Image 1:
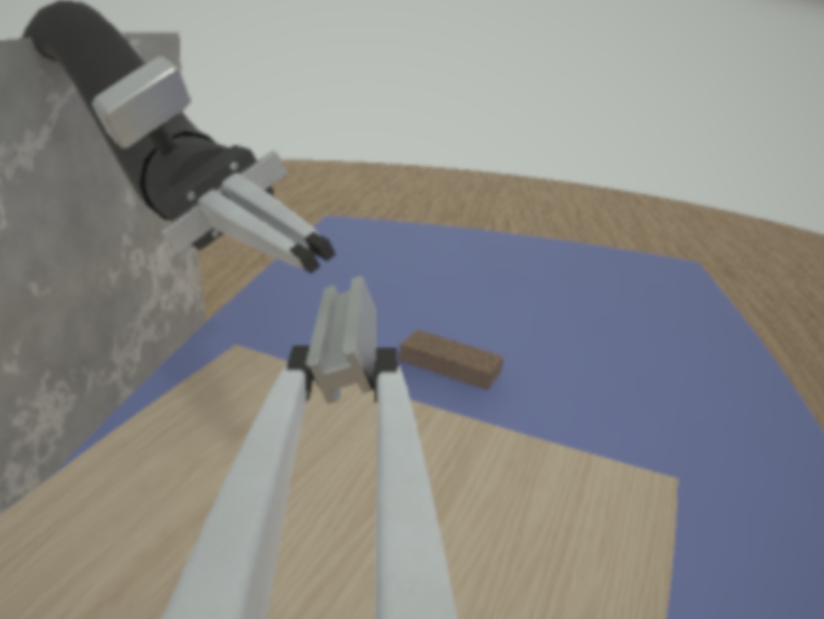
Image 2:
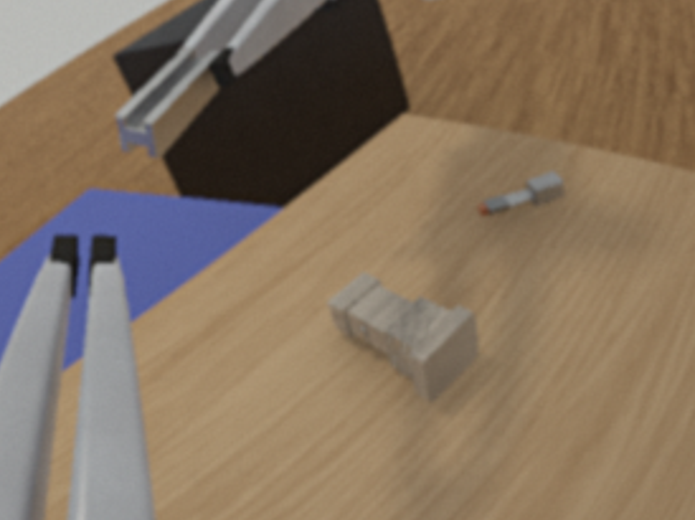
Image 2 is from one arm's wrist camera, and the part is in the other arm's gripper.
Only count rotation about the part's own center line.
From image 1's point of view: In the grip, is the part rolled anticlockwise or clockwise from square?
anticlockwise

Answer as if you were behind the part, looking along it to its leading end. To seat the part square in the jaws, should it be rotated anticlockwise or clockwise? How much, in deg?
clockwise, 22°

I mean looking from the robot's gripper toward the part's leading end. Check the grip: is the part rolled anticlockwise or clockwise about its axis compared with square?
anticlockwise

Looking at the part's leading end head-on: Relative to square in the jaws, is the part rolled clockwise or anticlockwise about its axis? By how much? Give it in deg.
clockwise, 22°
